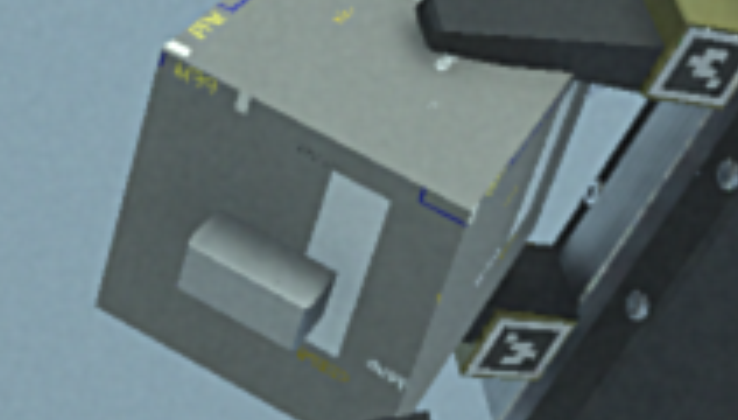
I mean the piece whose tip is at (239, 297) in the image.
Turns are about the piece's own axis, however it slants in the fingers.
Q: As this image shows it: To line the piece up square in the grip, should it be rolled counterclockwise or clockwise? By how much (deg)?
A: 9° clockwise

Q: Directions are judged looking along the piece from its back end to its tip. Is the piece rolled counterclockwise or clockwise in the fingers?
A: clockwise

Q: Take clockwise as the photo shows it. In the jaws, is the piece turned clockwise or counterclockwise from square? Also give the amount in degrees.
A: 9° counterclockwise

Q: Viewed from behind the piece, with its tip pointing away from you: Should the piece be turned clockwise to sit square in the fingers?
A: no
